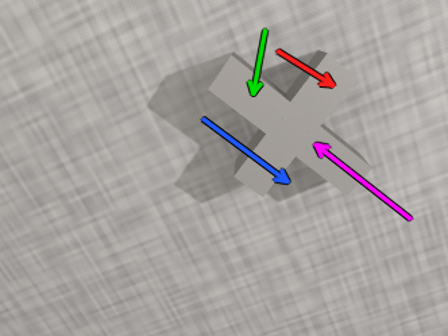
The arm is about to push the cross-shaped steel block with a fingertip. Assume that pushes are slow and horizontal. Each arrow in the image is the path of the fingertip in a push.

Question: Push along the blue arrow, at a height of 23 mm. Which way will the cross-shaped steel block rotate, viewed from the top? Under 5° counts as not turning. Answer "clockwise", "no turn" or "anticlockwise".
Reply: anticlockwise
